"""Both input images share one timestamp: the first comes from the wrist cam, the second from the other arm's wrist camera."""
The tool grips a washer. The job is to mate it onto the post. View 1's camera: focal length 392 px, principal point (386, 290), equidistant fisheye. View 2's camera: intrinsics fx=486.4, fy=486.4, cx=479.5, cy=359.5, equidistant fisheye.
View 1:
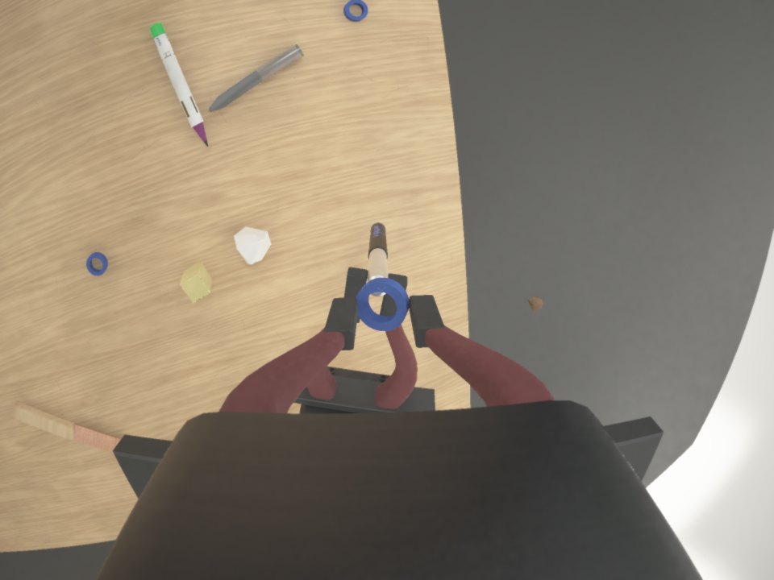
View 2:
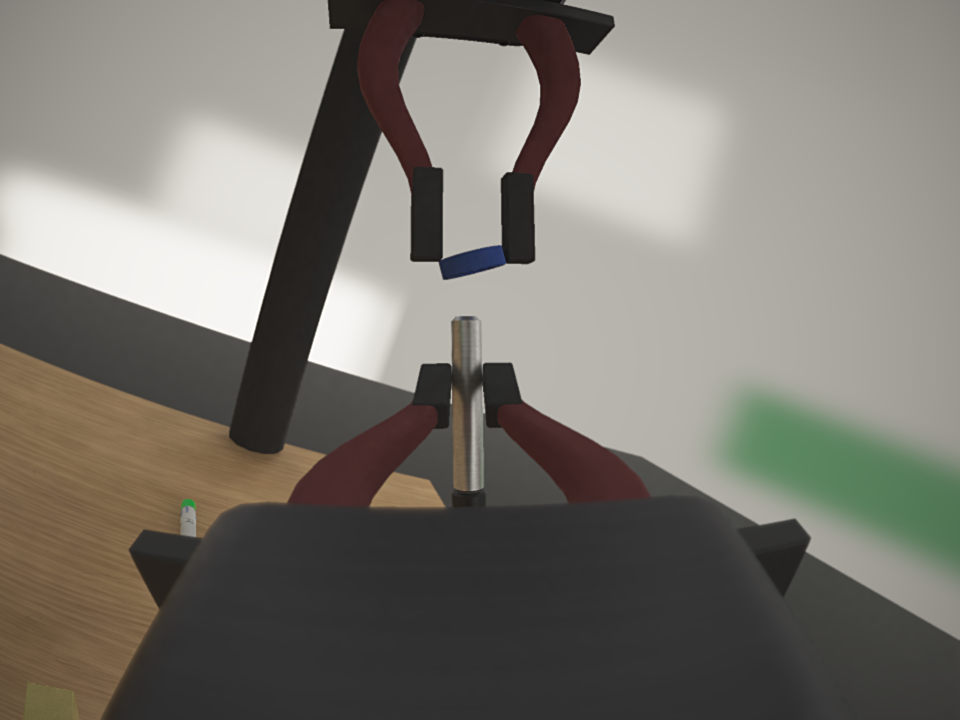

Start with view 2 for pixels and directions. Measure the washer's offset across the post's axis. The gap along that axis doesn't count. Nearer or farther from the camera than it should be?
nearer
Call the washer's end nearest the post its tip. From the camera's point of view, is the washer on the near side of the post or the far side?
The near side.
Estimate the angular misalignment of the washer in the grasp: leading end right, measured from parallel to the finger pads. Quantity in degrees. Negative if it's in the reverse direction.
15
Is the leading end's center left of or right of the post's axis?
right
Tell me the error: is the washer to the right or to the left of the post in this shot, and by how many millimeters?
To the right, 2.7 millimeters
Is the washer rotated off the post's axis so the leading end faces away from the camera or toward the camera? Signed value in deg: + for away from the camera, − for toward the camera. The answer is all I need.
6
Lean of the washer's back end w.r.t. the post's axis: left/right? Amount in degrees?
14° left
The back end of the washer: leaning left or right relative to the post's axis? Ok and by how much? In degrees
14° left
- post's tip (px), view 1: (377, 287)
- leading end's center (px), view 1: (384, 301)
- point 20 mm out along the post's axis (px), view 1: (377, 304)
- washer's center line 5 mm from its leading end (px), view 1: (381, 306)
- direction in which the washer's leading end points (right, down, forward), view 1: [0.23, -0.36, 0.90]
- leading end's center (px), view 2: (474, 272)
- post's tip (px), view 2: (466, 316)
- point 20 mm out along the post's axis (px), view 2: (465, 252)
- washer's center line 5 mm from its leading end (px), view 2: (470, 256)
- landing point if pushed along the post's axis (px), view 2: (475, 316)
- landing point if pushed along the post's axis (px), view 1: (383, 290)
